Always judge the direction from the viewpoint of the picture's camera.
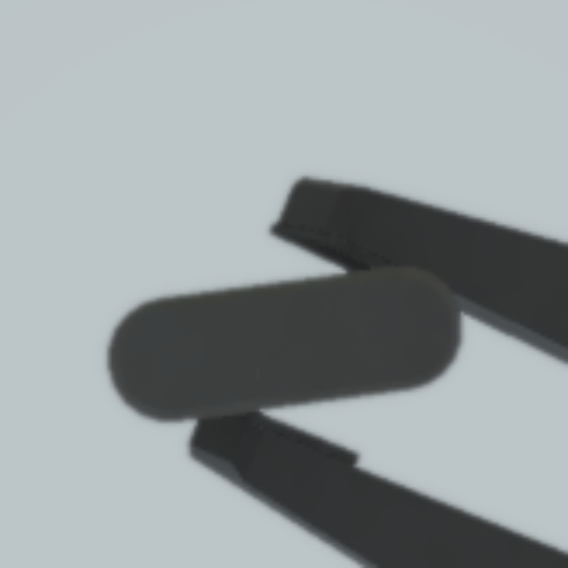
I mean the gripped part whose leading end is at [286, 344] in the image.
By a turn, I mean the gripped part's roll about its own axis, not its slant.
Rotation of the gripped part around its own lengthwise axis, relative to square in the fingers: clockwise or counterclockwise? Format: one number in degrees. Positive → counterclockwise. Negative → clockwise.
30
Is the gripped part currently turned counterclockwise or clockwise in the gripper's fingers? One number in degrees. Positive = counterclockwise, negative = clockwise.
30
